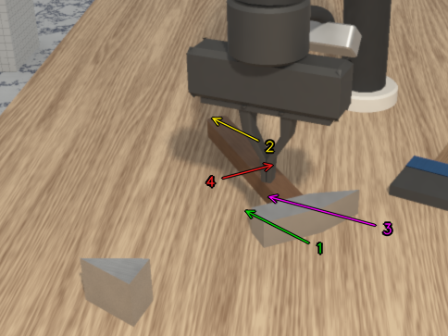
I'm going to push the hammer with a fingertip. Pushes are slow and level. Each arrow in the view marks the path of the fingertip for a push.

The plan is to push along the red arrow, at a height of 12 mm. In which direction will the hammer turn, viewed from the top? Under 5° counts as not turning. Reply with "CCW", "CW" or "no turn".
CW
